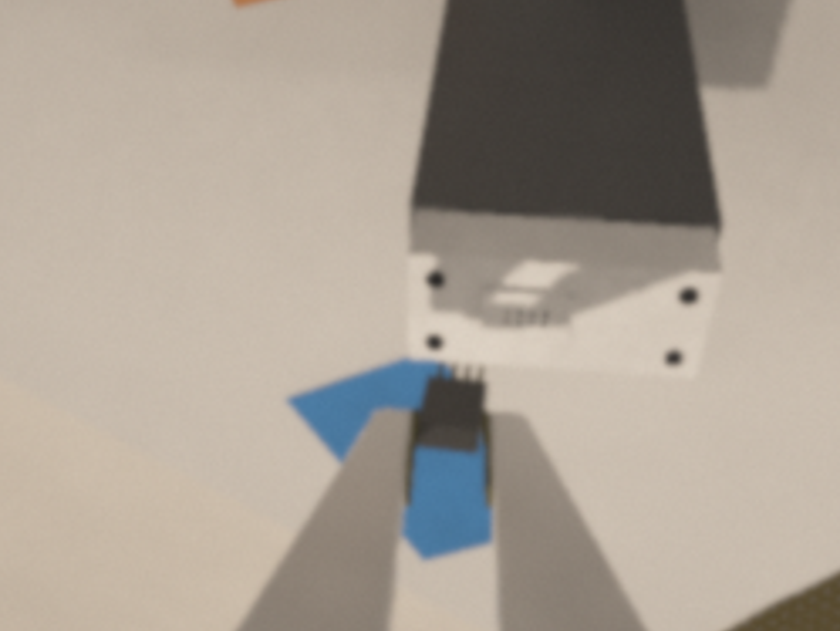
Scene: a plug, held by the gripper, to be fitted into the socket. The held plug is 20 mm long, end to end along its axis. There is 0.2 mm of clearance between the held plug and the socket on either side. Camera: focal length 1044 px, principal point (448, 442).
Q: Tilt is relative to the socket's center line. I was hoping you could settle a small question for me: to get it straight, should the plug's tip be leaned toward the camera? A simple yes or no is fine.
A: Yes
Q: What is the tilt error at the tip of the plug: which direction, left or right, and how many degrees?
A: Right, 4°
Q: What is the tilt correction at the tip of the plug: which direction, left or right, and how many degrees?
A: Left, 4°
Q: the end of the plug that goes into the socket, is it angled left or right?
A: right
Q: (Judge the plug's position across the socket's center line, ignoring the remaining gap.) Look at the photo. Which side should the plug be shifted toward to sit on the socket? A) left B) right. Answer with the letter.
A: B
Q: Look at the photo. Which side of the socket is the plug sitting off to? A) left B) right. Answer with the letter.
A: A
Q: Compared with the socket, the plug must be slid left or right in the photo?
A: Right
